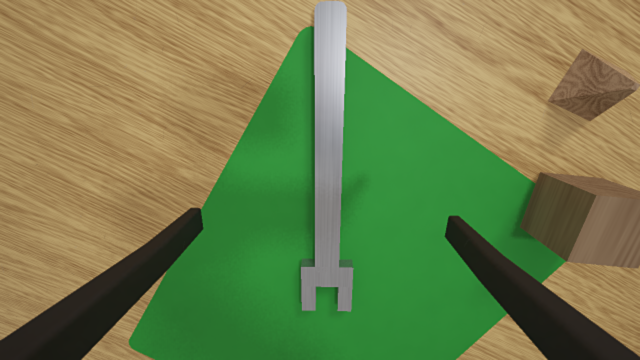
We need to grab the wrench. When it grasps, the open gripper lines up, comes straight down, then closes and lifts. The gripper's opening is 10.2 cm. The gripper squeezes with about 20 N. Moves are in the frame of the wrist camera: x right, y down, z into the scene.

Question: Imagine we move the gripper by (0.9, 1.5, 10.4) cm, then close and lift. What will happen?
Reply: It's held firmly, and lifts cleanly.
